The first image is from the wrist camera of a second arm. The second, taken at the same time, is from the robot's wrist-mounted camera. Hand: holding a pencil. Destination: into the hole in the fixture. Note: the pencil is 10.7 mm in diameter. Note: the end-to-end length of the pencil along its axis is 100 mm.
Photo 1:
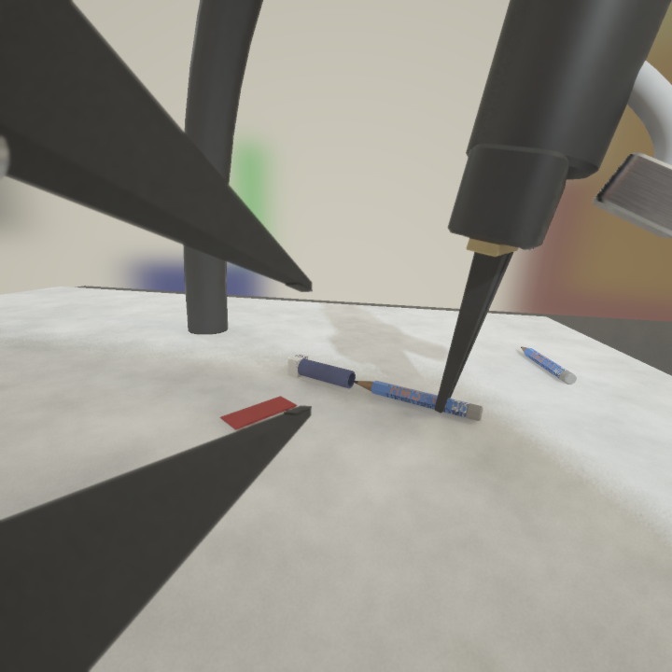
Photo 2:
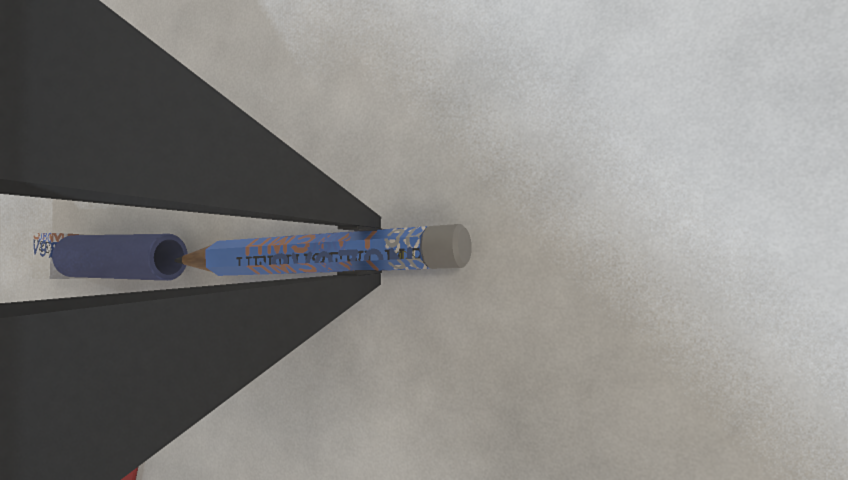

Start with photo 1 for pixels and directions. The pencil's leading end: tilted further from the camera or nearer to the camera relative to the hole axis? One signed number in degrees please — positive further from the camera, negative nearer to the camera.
-2.6

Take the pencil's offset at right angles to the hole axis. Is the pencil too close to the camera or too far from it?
Too close

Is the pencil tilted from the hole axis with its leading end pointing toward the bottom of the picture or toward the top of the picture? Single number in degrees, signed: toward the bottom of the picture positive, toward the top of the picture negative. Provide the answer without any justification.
0.7

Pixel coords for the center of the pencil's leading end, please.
(353, 381)

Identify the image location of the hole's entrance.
(351, 379)

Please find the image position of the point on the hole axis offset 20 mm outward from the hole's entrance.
(373, 385)

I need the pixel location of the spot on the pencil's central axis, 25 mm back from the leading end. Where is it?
(381, 388)

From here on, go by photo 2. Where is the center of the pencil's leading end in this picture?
(175, 260)

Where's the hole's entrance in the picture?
(169, 257)

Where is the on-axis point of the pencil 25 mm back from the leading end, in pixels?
(234, 257)

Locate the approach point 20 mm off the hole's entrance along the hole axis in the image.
(214, 257)

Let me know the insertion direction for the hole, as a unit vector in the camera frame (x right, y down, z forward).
[-0.89, 0.01, 0.45]

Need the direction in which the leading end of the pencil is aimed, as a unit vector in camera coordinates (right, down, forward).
[-0.90, 0.05, 0.44]

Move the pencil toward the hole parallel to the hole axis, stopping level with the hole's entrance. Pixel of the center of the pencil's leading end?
(170, 260)

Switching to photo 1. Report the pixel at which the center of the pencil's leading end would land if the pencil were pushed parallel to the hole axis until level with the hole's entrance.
(350, 380)
